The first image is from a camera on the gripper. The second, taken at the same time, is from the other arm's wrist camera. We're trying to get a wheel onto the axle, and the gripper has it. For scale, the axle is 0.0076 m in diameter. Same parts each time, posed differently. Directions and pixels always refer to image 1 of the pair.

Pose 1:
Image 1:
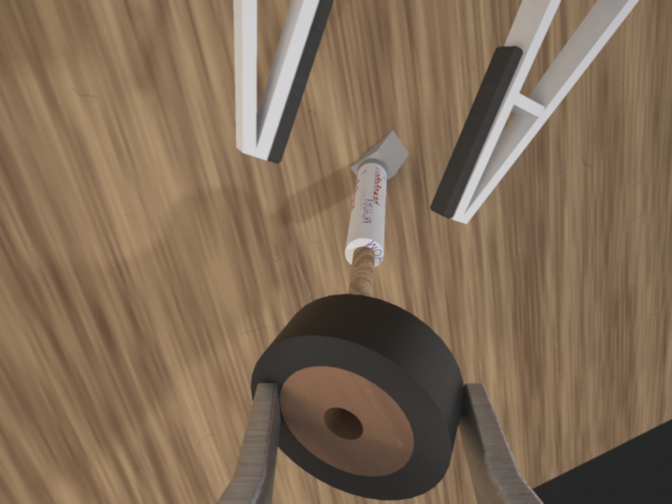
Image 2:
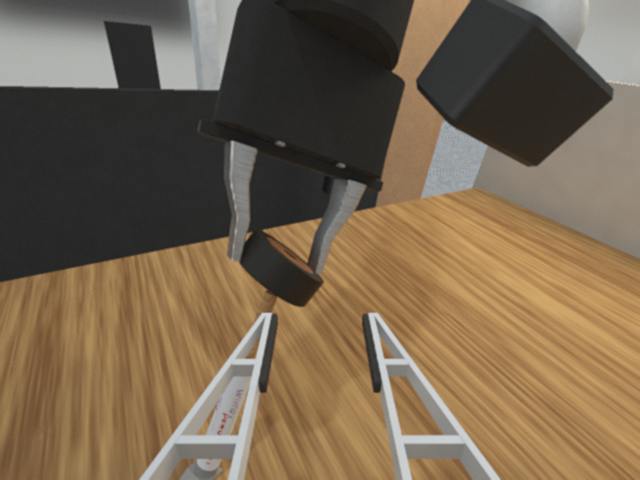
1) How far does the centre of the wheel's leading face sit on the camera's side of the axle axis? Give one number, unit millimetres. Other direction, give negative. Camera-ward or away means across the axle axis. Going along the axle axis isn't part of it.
2
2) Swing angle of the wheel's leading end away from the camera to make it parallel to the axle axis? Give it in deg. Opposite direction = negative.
-6
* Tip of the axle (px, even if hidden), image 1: (354, 352)
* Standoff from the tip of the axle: 8 mm

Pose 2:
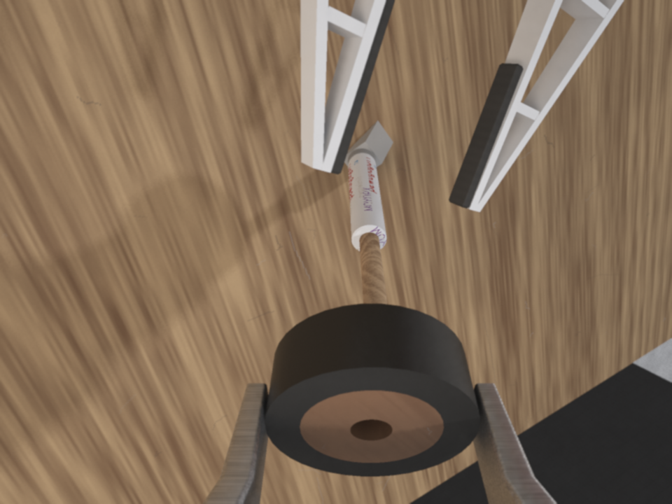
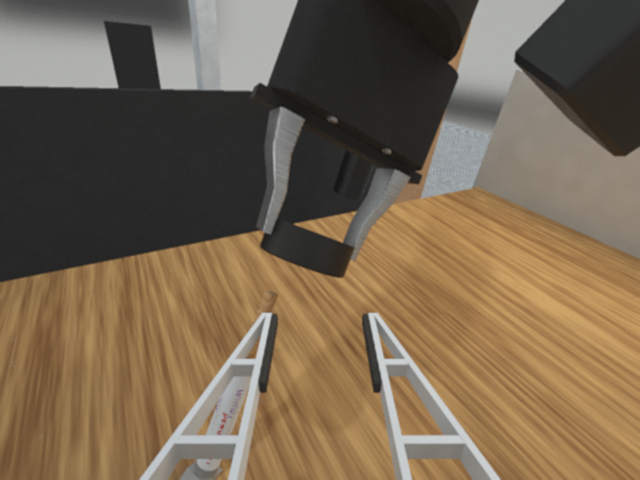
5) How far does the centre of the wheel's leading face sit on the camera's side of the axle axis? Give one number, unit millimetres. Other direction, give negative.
12
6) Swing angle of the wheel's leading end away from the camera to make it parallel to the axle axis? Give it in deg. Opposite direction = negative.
3
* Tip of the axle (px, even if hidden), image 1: (377, 327)
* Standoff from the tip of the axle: 23 mm

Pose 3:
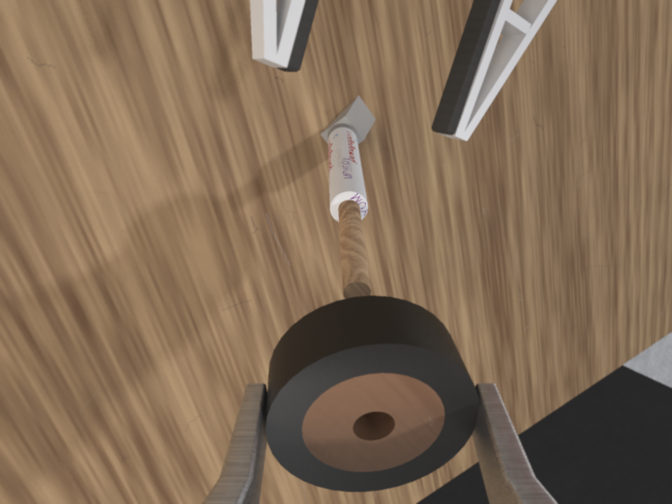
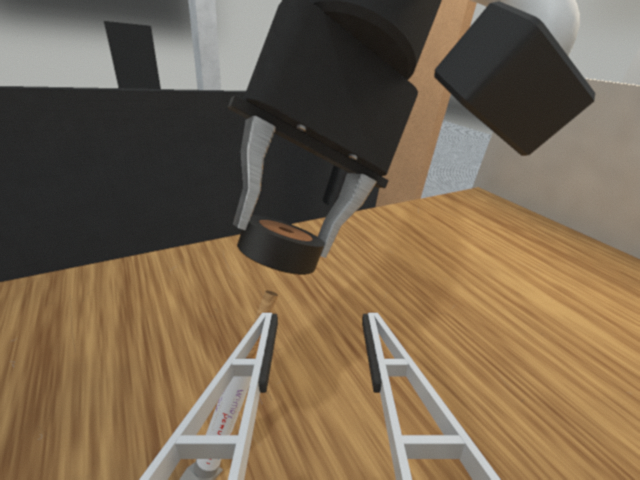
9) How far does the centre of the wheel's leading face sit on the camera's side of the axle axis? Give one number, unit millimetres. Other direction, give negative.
-10
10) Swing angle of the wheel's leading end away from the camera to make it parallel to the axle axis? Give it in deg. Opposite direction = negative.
-6
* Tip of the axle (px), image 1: (357, 292)
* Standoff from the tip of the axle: 18 mm

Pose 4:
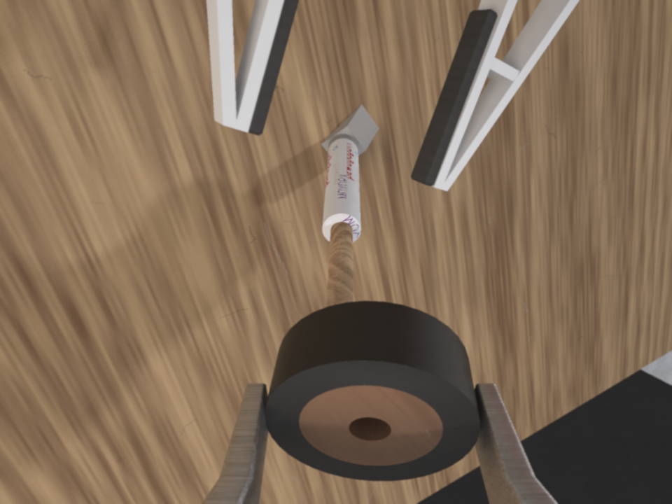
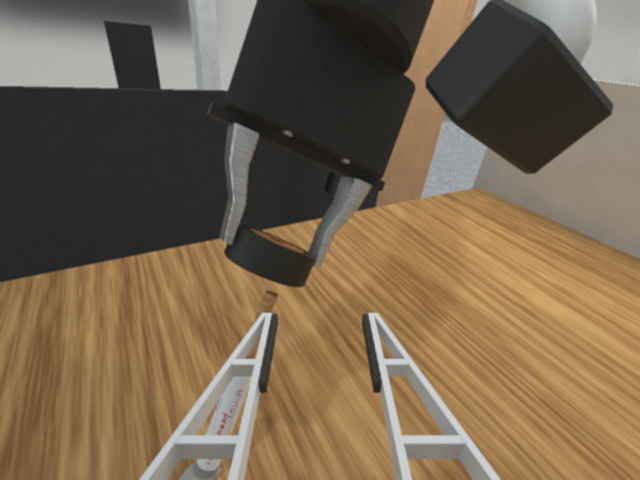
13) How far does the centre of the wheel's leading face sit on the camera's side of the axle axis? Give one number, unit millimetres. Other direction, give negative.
-2
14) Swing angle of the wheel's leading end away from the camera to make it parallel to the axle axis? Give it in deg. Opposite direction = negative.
0
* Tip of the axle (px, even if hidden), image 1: (339, 326)
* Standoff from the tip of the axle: 12 mm

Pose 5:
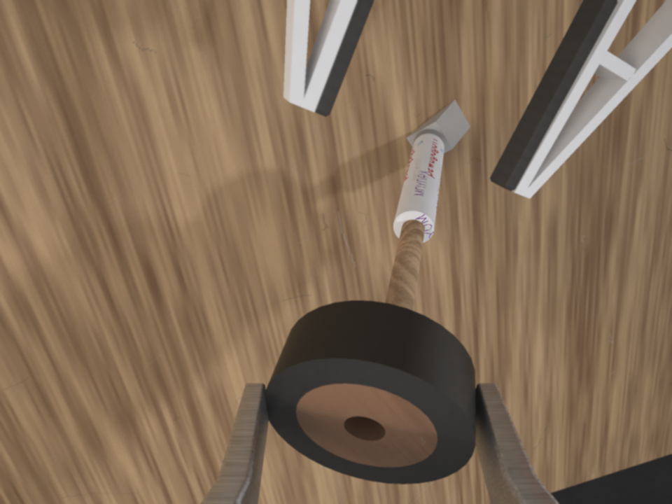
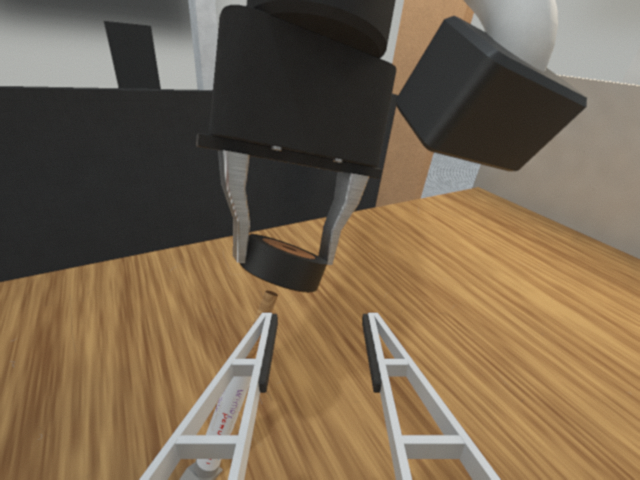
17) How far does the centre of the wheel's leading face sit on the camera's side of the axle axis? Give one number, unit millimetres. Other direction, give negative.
-5
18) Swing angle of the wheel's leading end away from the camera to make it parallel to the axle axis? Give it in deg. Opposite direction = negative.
0
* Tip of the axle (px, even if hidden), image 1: (394, 328)
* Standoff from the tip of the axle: 9 mm

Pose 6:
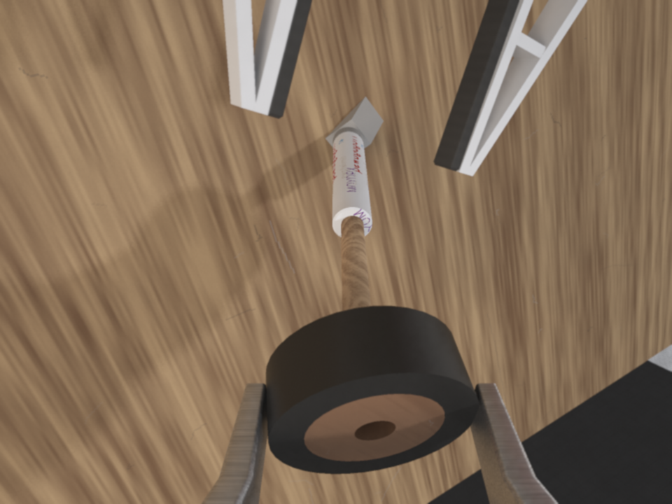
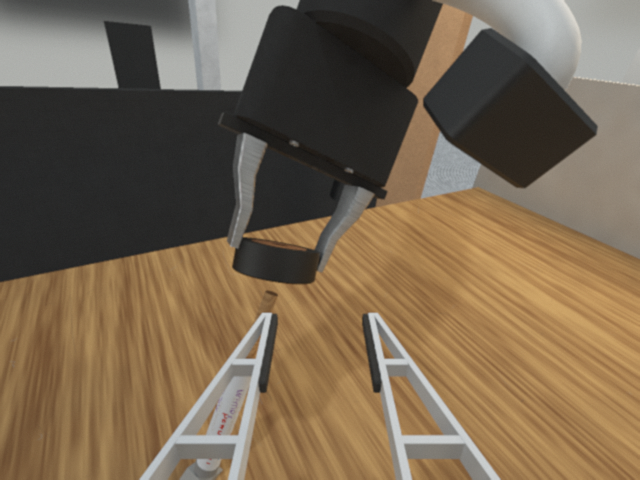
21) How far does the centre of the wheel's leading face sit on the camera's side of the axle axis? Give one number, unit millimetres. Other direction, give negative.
-5
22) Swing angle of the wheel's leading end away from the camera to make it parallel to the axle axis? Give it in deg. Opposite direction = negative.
7
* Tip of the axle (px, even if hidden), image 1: (357, 323)
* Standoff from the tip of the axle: 9 mm
